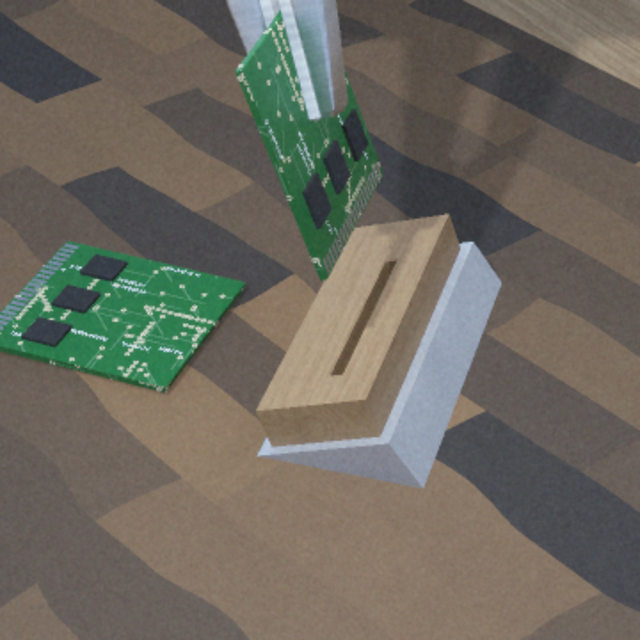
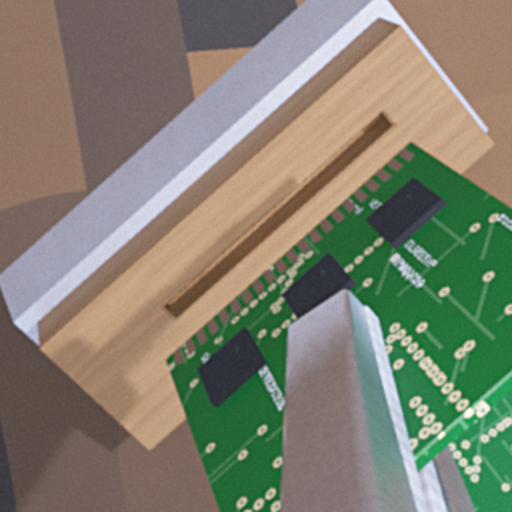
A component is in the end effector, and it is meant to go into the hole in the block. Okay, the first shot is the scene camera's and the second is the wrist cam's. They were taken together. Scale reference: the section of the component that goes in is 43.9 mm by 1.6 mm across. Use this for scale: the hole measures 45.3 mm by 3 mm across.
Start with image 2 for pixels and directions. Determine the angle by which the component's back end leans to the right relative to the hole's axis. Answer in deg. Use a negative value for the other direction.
0

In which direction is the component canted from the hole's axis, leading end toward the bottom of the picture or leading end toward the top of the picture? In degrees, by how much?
Up, 1°

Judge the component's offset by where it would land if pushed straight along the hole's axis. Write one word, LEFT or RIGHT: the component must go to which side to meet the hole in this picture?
RIGHT

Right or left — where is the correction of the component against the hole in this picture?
Right

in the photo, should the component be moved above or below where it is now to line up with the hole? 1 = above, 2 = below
2
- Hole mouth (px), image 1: [364, 314]
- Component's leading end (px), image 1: [353, 225]
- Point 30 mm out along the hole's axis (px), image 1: [319, 199]
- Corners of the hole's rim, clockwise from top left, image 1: [384, 260], [396, 258], [341, 373], [329, 375]
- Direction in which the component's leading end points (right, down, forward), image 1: [0.31, 0.78, 0.54]
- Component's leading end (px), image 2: [290, 254]
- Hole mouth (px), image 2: [279, 217]
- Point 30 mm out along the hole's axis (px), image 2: [340, 291]
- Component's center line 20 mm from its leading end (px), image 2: [338, 316]
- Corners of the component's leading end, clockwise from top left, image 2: [166, 357], [408, 142], [415, 150], [174, 364]
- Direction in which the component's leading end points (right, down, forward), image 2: [-0.20, -0.26, 0.94]
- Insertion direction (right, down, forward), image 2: [-0.20, -0.25, 0.95]
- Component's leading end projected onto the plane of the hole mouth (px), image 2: [252, 205]
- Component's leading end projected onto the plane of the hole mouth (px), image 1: [384, 307]

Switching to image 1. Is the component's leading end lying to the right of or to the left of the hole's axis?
Right

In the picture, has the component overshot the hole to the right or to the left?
It has overshot to the right.
